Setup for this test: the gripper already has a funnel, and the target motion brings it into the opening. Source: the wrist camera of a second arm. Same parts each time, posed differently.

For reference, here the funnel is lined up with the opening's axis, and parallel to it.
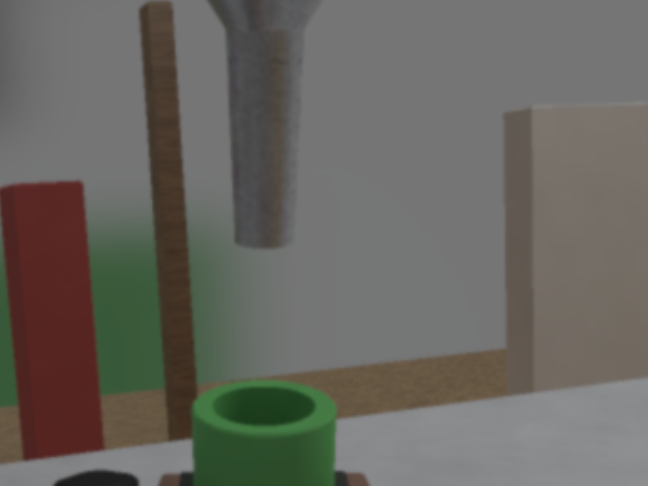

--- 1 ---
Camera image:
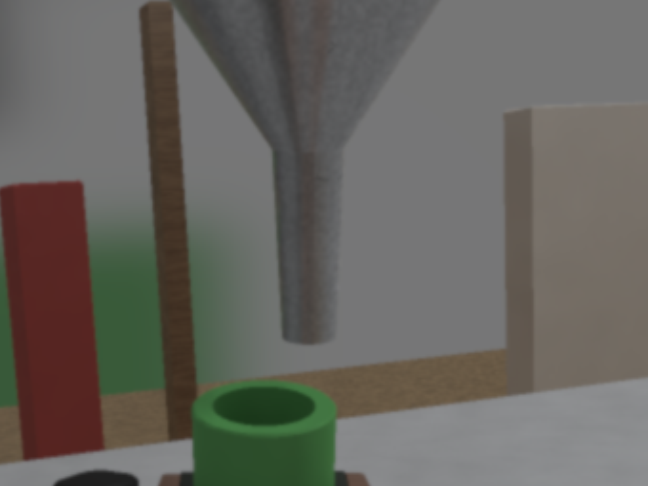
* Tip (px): [309, 336]
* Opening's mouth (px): [263, 405]

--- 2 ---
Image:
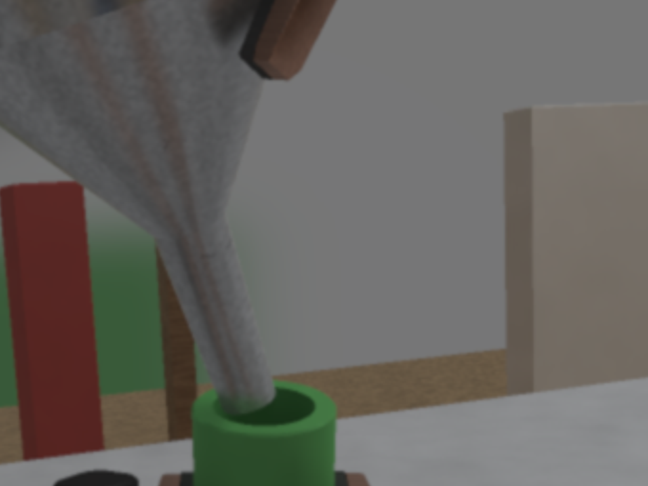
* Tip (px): [248, 399]
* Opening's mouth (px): [263, 405]

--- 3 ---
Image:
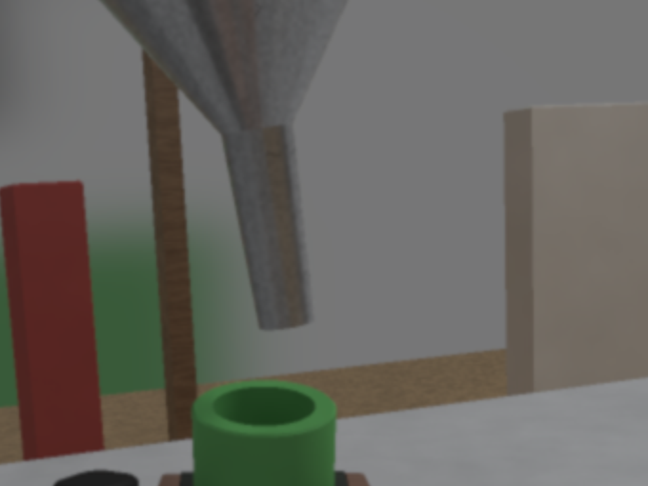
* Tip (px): [286, 323]
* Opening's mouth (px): [263, 405]

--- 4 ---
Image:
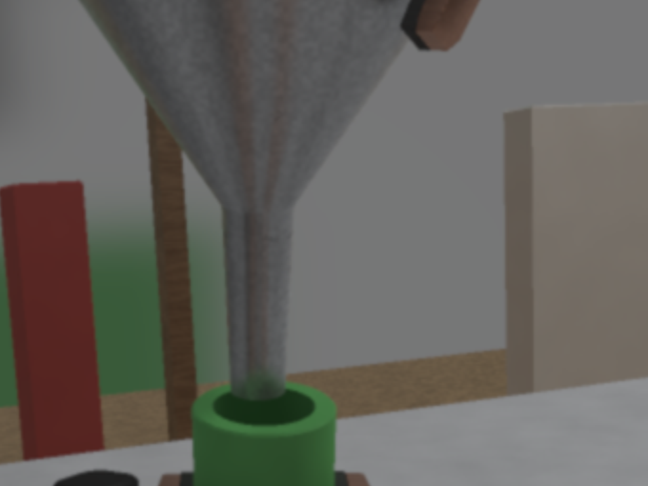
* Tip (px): [257, 389]
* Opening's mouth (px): [263, 405]

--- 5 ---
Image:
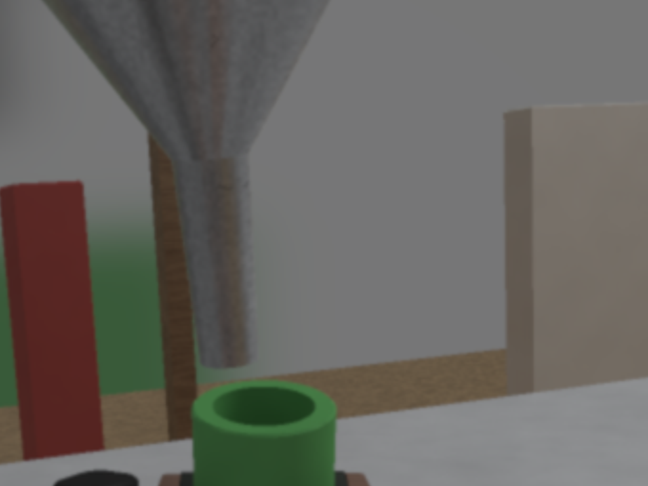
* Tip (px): [229, 360]
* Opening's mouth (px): [263, 405]

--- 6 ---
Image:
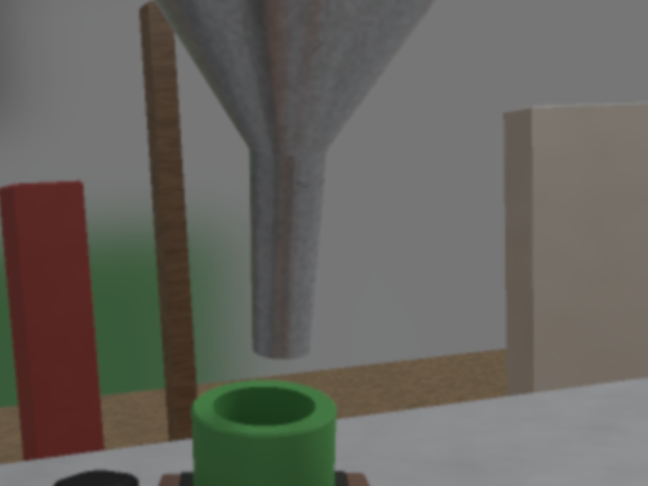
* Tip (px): [281, 349]
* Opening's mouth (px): [263, 405]

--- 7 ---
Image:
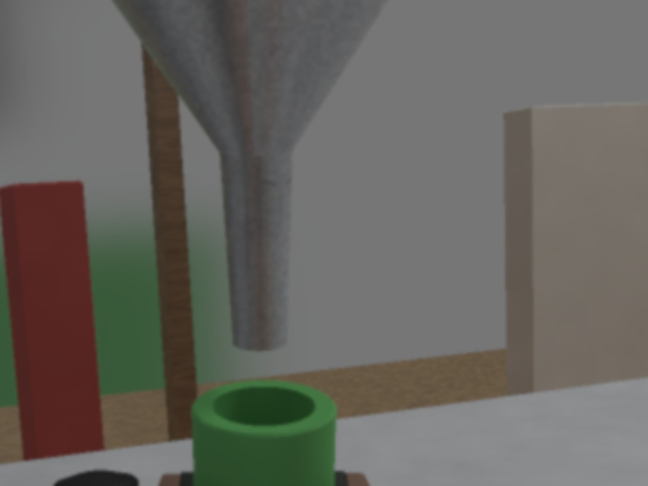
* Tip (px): [260, 342]
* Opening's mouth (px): [263, 405]
